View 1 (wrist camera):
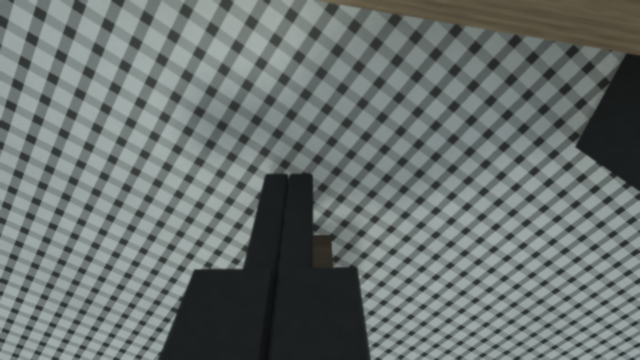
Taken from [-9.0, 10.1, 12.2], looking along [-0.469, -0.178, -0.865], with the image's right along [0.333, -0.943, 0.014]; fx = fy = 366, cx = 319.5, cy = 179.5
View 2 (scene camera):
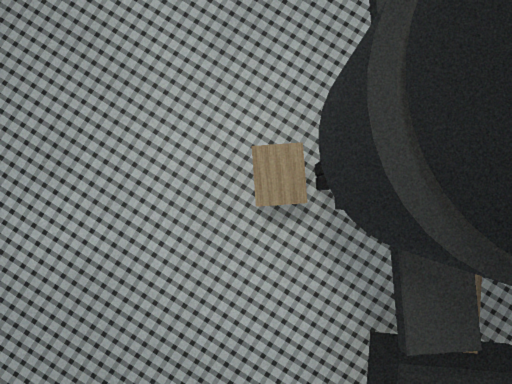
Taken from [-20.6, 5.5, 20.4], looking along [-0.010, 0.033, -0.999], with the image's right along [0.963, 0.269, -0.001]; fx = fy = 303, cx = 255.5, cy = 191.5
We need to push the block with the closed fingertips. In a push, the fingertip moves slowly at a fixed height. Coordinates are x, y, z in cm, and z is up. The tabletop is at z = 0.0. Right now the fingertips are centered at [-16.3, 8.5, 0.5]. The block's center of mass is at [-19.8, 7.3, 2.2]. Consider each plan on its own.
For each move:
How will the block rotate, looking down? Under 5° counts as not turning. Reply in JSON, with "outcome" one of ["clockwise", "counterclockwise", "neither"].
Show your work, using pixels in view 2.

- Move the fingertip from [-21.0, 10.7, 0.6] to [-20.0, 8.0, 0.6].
Center of mass: [276, 177]
Path: [271, 124] to [274, 167]
The line of the push goes through the center of mass.
That leaves almost no lever to turn it.
Answer: {"outcome": "neither"}

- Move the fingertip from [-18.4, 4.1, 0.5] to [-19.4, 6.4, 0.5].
Center of mass: [276, 177]
Path: [281, 232] to [276, 194]
The line of the push goes through the center of mass.
That leaves almost no lever to turn it.
Answer: {"outcome": "neither"}

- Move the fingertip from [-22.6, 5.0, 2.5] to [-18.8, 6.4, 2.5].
Center of mass: [276, 177]
Path: [221, 201] to [288, 196]
Looking along the push, its line passes 1.2 cm right of the center of mass.
Pushing on the right turns it counterclockwise.
Answer: {"outcome": "counterclockwise"}

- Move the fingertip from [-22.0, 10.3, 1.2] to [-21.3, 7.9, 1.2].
Center of mass: [276, 177]
Path: [254, 124] to [255, 162]
Looking along the push, its line passes 1.3 cm right of the center of mass.
Pushing on the right turns it counterclockwise.
Answer: {"outcome": "counterclockwise"}
